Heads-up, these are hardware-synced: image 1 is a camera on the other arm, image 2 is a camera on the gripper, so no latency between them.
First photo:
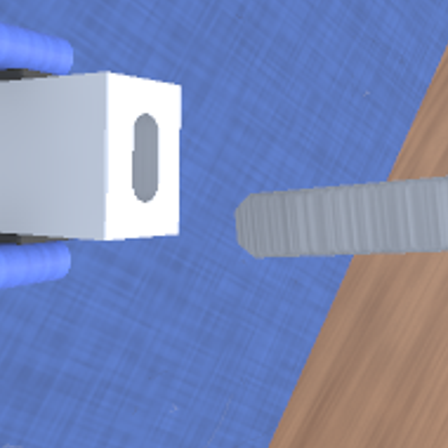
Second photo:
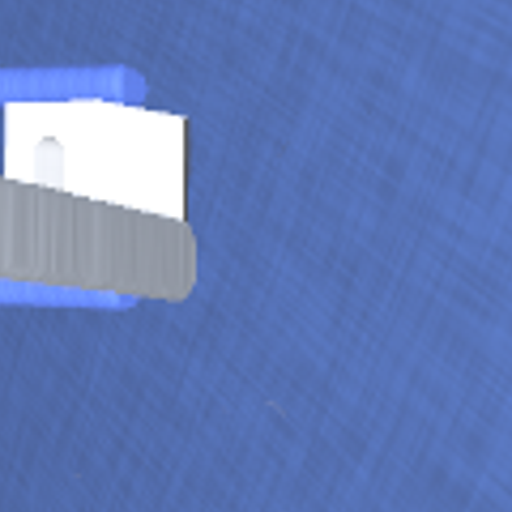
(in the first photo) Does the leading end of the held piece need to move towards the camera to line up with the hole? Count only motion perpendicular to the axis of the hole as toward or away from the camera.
yes
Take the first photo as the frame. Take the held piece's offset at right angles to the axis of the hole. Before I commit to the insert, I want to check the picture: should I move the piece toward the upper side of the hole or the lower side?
Move it toward the upper side in the picture.
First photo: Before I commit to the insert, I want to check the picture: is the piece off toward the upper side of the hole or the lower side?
It's off toward the lower side in the picture.
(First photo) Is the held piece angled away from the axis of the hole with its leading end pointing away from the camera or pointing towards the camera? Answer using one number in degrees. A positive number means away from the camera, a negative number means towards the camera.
0
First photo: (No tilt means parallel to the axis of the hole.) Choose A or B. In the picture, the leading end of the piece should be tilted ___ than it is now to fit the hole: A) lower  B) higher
B
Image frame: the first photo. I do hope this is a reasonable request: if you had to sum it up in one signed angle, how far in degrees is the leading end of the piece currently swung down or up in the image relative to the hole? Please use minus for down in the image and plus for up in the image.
-5°
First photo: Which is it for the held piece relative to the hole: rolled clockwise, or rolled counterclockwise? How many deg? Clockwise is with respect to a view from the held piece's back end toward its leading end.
3° counterclockwise
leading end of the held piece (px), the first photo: x=239, y=226
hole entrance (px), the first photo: x=146, y=157
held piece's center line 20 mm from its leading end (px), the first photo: x=315, y=221
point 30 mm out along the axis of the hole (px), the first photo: x=276, y=157
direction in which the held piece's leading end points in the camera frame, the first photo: [-0.85, 0.08, 0.52]
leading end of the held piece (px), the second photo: x=188, y=262
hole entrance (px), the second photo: x=48, y=181
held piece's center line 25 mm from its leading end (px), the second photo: x=119, y=249
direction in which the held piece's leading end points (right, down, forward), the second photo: [0.42, 0.10, 0.90]
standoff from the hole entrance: 1 mm
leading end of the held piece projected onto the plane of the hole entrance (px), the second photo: x=190, y=262
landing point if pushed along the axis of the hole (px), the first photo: x=237, y=226
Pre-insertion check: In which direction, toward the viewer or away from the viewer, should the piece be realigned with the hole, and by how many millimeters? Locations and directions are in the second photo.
Away from the viewer, 32 mm
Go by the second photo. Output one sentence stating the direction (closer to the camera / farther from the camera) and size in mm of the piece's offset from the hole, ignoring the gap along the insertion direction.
The piece is 32 mm closer to the camera.
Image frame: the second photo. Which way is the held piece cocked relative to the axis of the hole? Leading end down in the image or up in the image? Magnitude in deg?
5° down
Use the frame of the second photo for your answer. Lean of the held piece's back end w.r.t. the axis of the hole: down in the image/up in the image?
up
